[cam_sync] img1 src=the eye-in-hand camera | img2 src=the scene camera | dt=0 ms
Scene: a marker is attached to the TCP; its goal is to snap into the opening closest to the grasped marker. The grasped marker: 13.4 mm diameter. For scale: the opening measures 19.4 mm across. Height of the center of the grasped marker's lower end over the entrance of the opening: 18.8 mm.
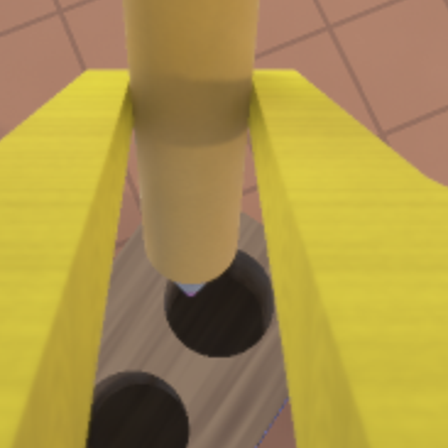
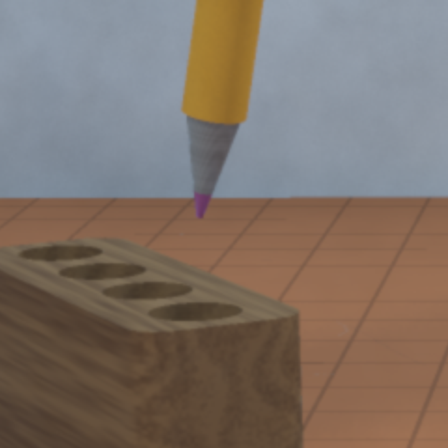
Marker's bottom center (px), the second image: [199, 217]
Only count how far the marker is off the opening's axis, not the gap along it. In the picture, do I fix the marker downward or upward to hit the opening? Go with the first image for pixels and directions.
Fix it upward in the picture.
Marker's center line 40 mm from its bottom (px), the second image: [226, 27]
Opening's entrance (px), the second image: [195, 311]
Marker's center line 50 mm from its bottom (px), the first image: [190, 151]
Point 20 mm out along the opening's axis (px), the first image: [221, 283]
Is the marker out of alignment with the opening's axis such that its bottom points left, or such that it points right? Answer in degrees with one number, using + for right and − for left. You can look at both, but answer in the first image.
-0.2
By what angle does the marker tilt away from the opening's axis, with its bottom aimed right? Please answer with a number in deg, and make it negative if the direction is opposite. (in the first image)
-0.2
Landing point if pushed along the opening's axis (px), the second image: [203, 306]
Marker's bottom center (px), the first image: [190, 292]
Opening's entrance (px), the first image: [219, 300]
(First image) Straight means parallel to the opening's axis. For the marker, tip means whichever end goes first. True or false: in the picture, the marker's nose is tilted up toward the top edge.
False
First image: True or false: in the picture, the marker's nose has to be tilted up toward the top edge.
True
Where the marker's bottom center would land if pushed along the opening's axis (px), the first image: [191, 307]
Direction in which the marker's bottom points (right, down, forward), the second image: [-0.17, 0.93, 0.33]
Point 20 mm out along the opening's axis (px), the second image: [191, 215]
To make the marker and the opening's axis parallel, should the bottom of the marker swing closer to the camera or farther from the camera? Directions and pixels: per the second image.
Closer
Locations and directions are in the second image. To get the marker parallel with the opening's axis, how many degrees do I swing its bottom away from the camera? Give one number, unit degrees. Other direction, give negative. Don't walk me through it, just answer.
-6.6
